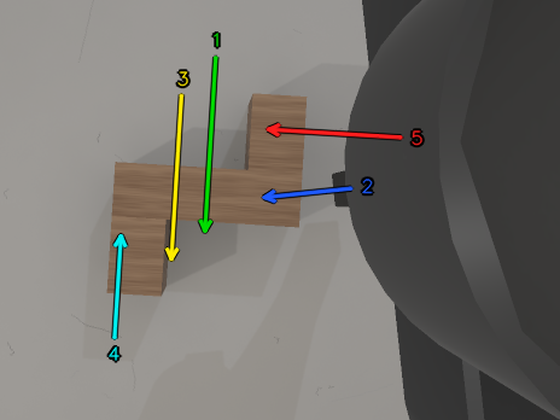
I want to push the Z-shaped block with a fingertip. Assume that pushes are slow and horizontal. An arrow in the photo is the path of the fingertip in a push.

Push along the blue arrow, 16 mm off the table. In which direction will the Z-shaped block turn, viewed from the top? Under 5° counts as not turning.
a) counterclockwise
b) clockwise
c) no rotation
c
